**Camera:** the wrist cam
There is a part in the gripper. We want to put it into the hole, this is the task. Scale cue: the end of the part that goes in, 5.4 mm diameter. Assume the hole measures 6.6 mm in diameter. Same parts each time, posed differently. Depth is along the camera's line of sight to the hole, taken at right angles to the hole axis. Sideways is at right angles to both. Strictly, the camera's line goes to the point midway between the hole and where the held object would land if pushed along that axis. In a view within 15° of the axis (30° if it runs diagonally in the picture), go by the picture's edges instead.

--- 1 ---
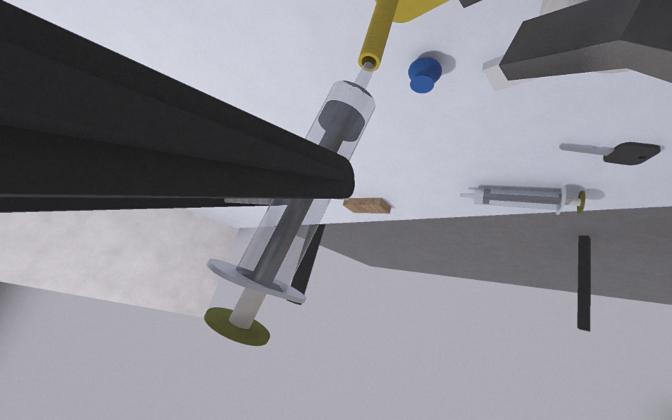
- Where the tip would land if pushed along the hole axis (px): x=375, y=48
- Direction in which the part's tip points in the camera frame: [0.43, -0.89, 0.17]

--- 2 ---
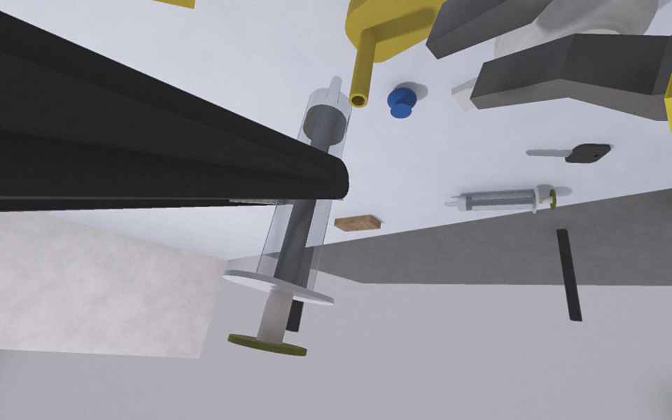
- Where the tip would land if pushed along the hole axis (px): x=338, y=72
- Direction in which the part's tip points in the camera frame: [0.18, -0.89, 0.41]

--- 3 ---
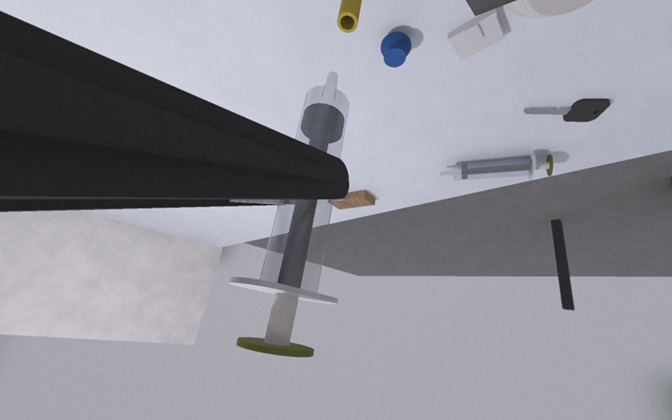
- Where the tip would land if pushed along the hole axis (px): x=342, y=26
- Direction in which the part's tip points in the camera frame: [0.15, -0.92, 0.37]

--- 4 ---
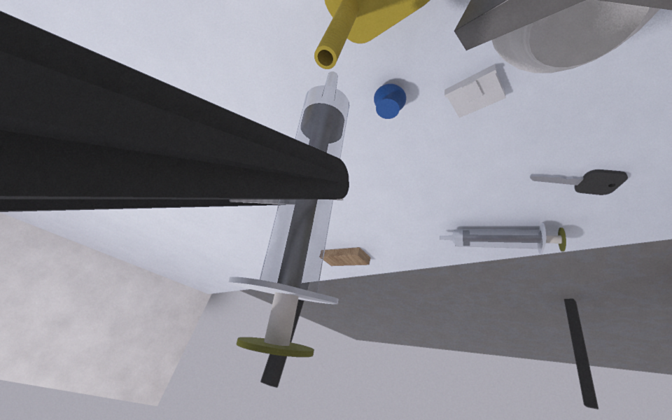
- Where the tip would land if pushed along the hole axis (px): x=333, y=74
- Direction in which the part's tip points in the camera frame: [0.15, -0.92, 0.37]

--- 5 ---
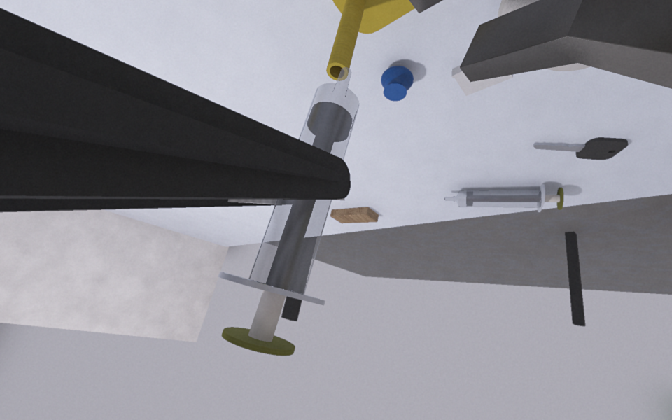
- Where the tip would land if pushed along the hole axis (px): x=347, y=66
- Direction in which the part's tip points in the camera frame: [0.26, -0.92, 0.30]

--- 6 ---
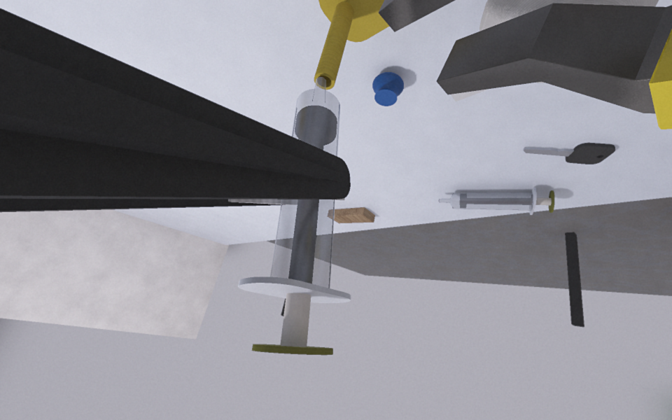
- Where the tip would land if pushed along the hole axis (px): x=321, y=78
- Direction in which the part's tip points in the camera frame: [0.05, -0.90, 0.43]

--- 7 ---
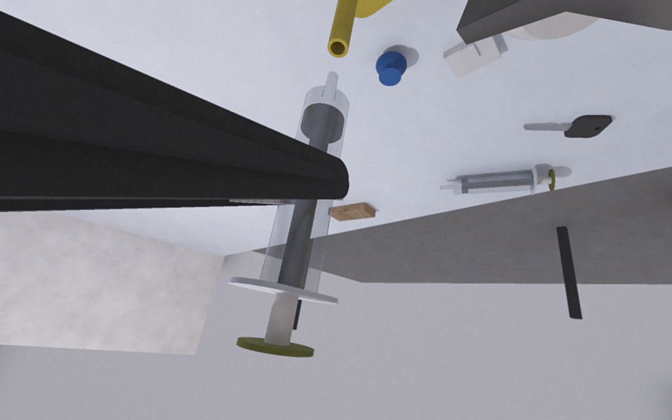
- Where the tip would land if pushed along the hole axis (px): x=338, y=47
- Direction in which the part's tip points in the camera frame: [0.15, -0.92, 0.37]
